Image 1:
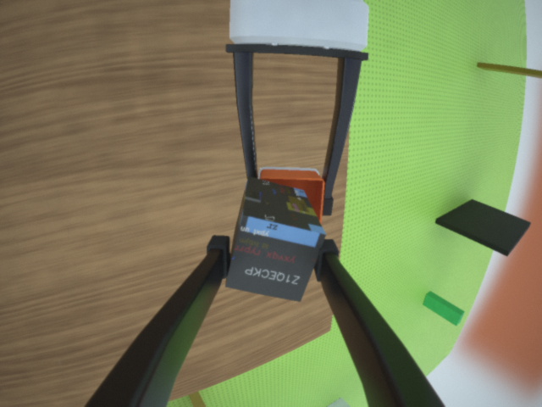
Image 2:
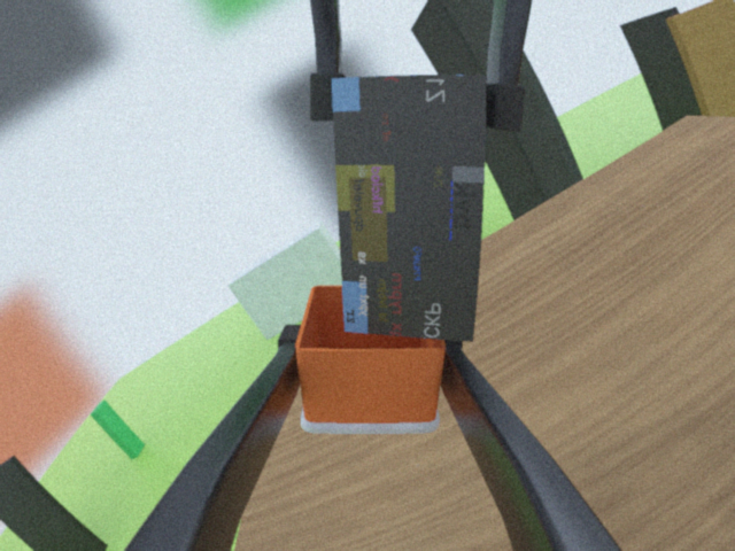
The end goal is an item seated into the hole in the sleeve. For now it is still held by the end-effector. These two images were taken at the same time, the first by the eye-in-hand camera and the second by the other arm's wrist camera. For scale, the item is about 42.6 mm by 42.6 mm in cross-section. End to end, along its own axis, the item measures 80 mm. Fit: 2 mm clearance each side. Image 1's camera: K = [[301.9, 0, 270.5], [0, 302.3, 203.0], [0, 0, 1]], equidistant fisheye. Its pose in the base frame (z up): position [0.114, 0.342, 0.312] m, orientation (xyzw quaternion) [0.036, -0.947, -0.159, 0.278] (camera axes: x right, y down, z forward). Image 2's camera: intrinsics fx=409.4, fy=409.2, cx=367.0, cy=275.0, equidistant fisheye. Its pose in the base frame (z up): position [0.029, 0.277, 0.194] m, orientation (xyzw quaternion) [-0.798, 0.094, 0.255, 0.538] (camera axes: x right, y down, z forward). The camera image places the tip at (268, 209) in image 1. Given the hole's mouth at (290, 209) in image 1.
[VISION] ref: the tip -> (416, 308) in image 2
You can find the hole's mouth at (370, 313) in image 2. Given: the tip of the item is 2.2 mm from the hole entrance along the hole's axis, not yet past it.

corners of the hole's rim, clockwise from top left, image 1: (261, 178), (323, 180), (318, 237), (259, 236)
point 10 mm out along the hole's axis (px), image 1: (291, 213)
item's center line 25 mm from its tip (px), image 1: (269, 221)
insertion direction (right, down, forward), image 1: [-0.01, -0.29, 0.96]
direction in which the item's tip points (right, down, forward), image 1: [-0.04, -0.32, 0.95]
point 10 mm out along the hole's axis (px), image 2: (370, 289)
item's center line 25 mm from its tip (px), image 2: (417, 243)
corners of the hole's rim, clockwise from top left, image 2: (315, 286), (424, 286), (442, 348), (298, 348)
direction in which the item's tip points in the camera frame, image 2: [0.03, 0.93, 0.38]
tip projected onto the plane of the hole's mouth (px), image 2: (415, 313)
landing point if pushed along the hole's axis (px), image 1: (268, 208)

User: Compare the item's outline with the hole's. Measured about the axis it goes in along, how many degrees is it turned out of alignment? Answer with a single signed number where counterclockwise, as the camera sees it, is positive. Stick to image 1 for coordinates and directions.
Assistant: -13 degrees

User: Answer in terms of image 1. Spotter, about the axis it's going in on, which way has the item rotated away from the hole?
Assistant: Clockwise

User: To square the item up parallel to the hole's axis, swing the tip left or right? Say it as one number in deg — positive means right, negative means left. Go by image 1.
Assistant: 1

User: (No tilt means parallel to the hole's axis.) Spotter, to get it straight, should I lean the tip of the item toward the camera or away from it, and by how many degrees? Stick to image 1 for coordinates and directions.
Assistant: Away from the camera, 2°

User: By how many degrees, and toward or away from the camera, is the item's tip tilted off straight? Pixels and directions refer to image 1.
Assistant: 2 degrees, toward the camera.

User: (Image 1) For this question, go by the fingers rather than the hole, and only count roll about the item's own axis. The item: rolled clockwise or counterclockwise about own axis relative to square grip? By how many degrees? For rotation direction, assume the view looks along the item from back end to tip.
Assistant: 13 degrees clockwise

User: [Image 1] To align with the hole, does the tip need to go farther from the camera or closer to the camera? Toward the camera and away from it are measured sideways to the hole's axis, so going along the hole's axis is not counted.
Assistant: farther

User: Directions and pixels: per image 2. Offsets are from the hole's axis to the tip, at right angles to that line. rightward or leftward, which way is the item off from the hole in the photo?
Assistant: rightward

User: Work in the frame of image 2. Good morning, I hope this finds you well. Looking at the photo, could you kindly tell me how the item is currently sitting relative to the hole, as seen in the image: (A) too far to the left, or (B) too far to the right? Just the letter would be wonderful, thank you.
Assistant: B
